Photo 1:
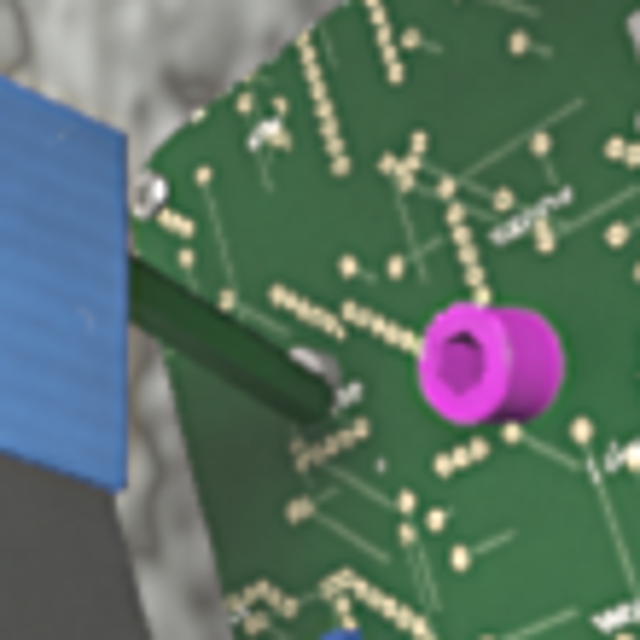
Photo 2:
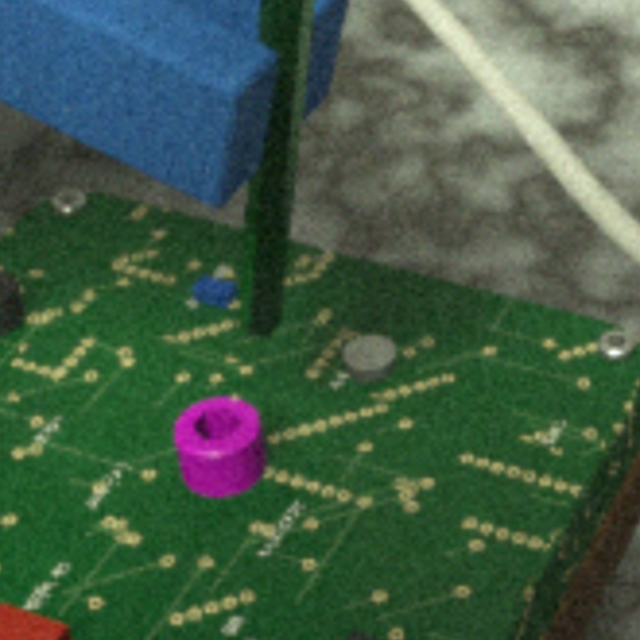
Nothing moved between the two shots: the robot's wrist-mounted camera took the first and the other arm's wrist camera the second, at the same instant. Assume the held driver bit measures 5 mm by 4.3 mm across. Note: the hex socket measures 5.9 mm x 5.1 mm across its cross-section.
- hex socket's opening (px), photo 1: [461, 363]
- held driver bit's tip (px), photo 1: [315, 402]
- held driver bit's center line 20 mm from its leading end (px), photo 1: [163, 308]
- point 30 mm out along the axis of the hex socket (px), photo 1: [199, 342]
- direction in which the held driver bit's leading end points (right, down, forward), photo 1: [0.66, 0.43, 0.61]
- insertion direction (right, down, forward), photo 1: [0.76, 0.09, 0.64]
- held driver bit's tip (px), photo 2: [258, 323]
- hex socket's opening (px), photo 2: [217, 424]
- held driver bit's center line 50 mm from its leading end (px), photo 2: [283, 46]
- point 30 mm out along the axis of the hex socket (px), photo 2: [180, 220]
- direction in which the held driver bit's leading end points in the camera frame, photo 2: [-0.21, 0.56, 0.80]
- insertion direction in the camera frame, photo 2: [-0.01, 0.78, 0.62]
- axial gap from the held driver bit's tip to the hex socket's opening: 7.4 mm
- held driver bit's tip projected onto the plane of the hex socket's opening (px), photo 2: [265, 369]
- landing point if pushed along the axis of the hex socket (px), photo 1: [374, 406]

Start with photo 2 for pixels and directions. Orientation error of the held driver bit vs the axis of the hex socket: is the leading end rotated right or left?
left

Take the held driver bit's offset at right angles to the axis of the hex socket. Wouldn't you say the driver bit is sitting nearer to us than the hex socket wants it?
No

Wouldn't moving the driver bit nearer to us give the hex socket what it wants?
Yes

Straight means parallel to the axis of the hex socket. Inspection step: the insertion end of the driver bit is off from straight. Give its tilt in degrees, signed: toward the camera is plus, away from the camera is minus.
-19.1°

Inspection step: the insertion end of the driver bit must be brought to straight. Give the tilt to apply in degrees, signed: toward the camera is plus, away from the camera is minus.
19.1°

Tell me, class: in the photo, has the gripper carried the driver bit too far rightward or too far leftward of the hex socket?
It has carried it too far rightward.

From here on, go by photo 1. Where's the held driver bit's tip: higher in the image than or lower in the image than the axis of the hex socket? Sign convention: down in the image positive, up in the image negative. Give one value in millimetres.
4.2

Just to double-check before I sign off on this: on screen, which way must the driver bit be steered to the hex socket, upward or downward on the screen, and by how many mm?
Upward, 4.2 mm
